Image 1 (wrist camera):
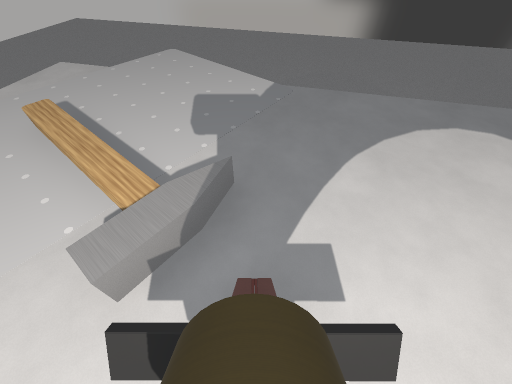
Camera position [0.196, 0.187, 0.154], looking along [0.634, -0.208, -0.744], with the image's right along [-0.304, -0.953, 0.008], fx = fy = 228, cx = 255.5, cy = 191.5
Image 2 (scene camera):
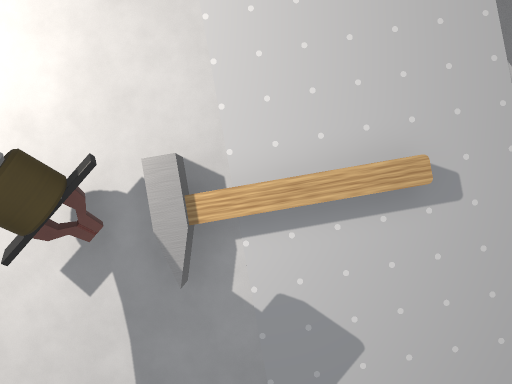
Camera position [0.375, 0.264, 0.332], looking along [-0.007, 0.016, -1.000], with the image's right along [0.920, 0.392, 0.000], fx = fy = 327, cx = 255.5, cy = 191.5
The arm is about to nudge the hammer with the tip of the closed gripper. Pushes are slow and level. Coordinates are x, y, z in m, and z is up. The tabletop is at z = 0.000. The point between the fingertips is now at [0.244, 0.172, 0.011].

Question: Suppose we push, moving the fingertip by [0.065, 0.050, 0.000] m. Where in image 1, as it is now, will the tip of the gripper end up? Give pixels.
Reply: [164, 222]

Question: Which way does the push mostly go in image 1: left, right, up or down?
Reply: left

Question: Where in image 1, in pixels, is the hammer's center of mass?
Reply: [151, 213]

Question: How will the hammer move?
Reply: It slides along with almost no turn.

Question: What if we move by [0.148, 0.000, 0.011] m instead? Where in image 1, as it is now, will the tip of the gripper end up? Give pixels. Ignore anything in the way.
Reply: [209, 136]

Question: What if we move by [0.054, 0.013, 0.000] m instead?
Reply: [217, 221]

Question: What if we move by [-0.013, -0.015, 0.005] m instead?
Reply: [286, 296]

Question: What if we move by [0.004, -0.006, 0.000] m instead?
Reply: [262, 277]

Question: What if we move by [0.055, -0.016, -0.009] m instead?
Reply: [252, 218]

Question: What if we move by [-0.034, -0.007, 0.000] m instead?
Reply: [286, 344]
